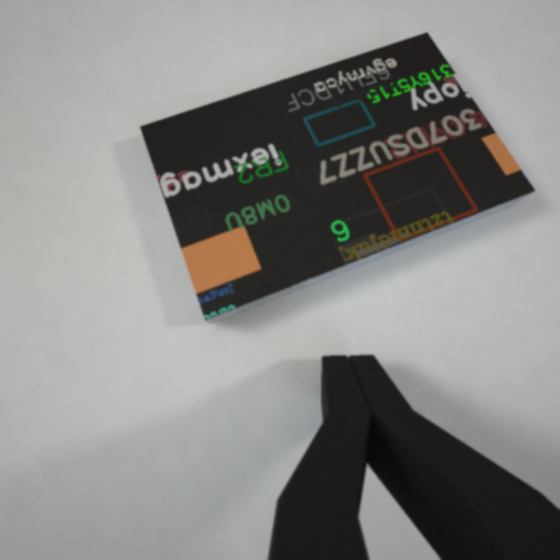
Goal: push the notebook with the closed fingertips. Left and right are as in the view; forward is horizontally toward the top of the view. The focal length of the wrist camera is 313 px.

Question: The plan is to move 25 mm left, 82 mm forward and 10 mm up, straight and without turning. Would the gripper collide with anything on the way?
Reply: Yes.
